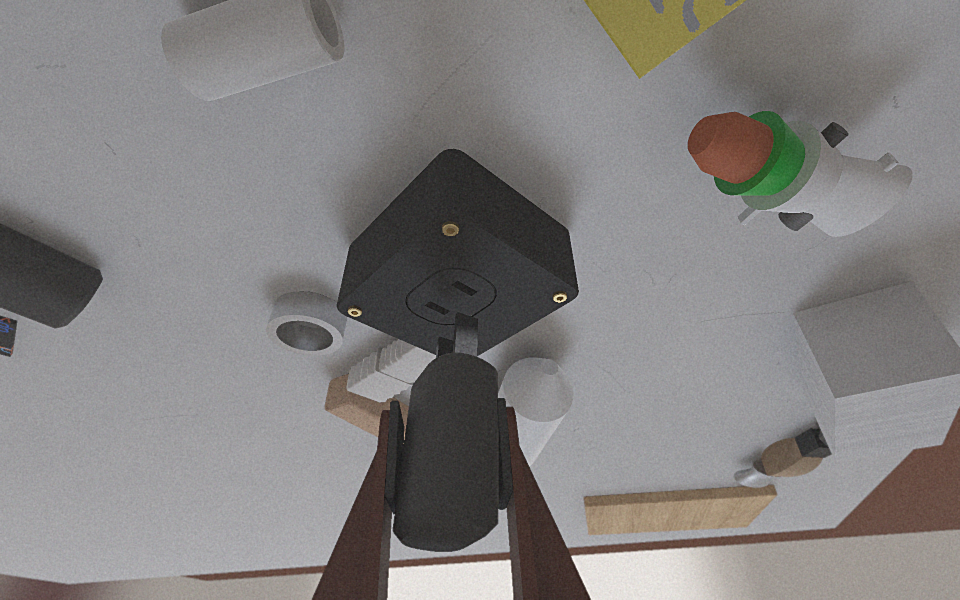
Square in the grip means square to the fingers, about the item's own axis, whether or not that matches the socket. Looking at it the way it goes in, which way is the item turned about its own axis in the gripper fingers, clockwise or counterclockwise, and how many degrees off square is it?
24° clockwise

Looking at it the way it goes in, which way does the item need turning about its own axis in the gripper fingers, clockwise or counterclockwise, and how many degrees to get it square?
24° counterclockwise

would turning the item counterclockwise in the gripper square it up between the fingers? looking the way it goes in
yes

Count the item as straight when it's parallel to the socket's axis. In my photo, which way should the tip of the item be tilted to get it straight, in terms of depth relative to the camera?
Toward the camera

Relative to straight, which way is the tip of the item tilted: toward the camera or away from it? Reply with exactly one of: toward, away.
away

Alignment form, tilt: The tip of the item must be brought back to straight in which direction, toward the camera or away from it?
The tip must be brought back 3° toward the camera.

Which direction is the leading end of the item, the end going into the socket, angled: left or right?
right

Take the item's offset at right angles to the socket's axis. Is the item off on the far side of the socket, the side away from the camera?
Yes

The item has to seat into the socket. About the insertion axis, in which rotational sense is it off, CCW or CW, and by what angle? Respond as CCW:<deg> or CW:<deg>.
CCW:15

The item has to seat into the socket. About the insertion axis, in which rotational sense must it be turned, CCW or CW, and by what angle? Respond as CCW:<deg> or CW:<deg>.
CW:15

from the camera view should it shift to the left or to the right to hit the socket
to the left

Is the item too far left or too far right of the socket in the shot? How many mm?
Right, 2 mm
